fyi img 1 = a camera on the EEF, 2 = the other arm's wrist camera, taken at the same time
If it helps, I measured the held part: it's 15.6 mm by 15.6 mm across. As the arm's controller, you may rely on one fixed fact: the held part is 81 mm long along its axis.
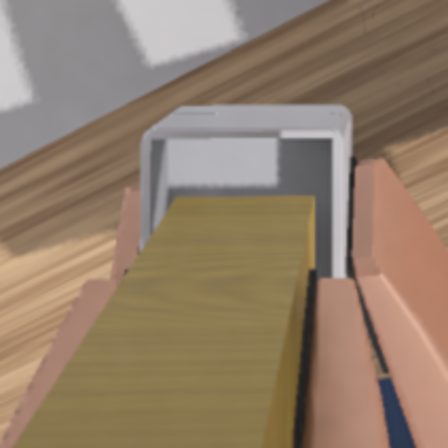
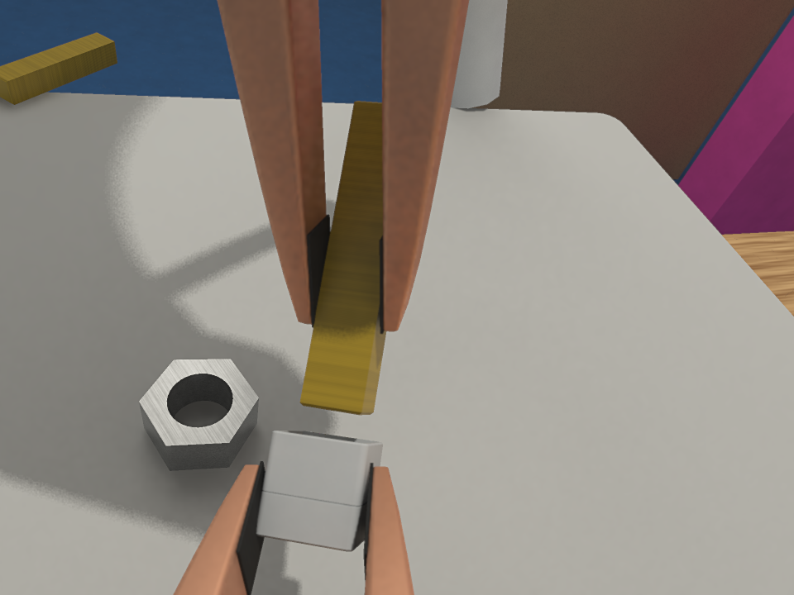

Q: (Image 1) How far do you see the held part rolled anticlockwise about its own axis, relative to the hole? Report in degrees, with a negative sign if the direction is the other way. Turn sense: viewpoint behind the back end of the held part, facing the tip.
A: 0
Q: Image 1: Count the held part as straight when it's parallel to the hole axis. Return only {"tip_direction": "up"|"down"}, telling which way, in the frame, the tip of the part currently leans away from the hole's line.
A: {"tip_direction": "up"}
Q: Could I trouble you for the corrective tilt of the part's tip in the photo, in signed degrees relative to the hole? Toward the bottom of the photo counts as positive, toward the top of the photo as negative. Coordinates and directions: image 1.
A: +2°
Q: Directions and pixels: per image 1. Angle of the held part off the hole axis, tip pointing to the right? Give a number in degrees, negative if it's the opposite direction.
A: -1
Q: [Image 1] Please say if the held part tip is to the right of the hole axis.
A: yes
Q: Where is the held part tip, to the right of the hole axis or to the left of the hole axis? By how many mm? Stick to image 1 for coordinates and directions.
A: right, 1.3 mm
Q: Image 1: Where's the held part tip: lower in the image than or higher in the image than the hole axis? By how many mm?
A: lower, 2.4 mm
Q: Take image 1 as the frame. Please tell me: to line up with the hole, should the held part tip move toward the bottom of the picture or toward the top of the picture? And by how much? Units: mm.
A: up, 2.4 mm
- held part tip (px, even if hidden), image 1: [246, 264]
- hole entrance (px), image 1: [241, 231]
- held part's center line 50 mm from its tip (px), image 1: [192, 417]
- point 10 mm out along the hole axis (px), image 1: [231, 248]
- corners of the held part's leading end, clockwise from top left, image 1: [183, 201], [308, 200], [308, 326], [183, 328]
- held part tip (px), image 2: [337, 410]
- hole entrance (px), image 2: [331, 436]
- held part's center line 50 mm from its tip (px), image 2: [369, 222]
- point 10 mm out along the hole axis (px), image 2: [337, 397]
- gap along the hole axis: 6.7 mm
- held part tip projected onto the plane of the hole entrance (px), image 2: [333, 437]
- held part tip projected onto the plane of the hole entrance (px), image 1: [252, 251]
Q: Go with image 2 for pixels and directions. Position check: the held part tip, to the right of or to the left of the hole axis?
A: right
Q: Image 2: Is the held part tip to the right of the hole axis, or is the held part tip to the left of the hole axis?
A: right
